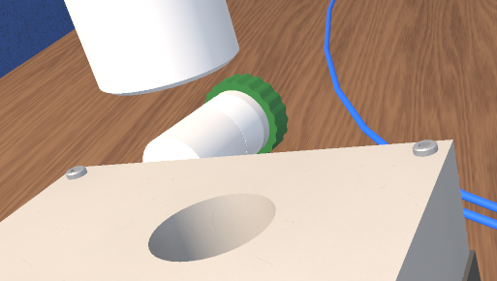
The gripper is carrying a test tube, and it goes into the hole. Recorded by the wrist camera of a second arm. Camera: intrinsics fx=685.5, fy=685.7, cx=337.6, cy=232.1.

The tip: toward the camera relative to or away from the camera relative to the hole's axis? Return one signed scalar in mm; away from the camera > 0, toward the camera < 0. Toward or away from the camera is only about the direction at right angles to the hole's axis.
+0.2

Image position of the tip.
[171, 71]

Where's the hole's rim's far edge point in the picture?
[204, 200]

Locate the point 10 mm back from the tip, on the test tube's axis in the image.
[154, 20]

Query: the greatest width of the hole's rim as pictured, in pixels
133 px

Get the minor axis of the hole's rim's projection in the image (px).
56 px

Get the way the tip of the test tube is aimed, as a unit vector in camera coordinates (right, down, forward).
[0.21, 0.85, 0.48]

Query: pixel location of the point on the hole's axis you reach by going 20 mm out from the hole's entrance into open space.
[182, 141]

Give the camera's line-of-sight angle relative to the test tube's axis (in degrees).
77°

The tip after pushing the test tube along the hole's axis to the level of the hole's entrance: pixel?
[223, 220]
